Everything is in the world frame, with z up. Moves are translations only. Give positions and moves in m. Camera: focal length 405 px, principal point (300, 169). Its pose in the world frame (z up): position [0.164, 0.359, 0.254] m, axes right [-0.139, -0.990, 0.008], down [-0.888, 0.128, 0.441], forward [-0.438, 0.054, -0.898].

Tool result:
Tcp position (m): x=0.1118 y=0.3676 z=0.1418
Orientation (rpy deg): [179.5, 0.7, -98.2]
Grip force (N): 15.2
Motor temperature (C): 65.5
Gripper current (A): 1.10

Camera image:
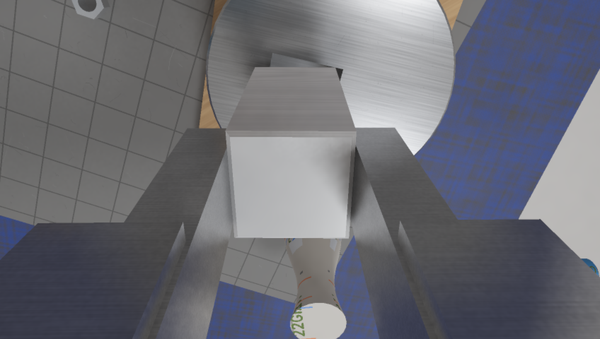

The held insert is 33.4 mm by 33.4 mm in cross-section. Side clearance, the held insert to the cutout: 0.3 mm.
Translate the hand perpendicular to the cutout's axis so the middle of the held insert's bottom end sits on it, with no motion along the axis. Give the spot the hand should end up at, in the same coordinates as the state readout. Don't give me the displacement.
x=0.1098 y=0.3655 z=0.1418
